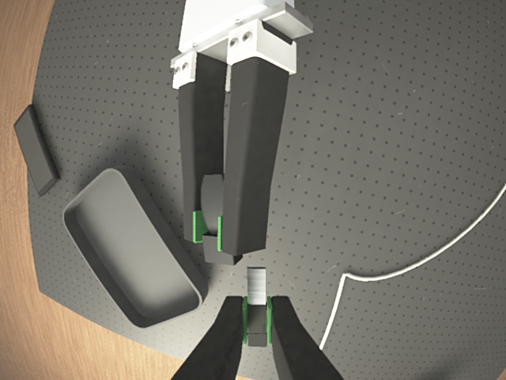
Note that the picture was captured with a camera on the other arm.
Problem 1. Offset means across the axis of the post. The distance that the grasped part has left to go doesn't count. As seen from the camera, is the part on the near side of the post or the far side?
far

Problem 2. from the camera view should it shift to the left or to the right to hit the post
to the right

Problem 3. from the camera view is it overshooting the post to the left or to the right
to the left

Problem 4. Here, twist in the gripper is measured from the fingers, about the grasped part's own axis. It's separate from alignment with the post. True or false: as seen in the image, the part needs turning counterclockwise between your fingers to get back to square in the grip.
False

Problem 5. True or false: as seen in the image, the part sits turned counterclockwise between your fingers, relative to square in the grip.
True

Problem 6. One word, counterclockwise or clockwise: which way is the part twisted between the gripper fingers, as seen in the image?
counterclockwise

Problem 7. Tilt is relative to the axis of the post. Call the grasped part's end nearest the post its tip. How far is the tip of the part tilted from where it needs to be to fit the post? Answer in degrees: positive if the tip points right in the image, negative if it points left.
+3°

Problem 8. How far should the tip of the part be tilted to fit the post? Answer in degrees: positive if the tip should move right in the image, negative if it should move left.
-3°

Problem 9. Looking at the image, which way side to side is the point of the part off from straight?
Right

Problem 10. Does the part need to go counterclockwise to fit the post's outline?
Yes

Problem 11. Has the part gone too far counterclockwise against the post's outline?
No
